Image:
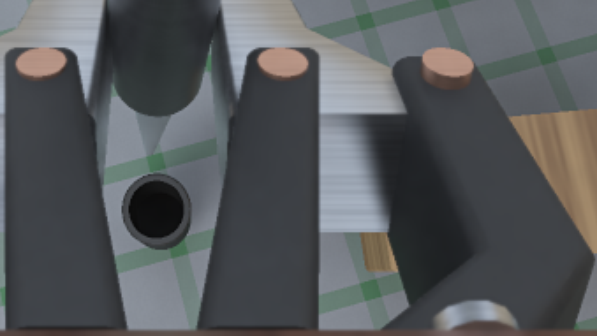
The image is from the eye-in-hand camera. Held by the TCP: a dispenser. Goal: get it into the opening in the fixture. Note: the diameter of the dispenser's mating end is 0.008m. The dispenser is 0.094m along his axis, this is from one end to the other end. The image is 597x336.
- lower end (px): (149, 151)
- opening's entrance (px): (156, 209)
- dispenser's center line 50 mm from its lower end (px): (160, 40)
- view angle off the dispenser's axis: 15°
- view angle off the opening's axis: 4°
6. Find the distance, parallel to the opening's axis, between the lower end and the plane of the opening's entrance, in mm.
Can't tell exactly from nearly end-on: probably 68 to 92 mm. A look from the side would settle it.
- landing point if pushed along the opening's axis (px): (163, 192)
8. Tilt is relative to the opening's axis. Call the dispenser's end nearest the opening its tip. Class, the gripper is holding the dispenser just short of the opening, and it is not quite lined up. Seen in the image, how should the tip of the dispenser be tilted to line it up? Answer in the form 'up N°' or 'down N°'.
up 8°
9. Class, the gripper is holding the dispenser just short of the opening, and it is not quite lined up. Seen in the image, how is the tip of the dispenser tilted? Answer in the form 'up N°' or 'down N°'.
down 8°
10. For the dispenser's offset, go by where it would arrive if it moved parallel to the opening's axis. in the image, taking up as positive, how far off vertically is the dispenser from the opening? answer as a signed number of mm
+4.1 mm
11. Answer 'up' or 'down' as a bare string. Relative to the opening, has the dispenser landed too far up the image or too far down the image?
up
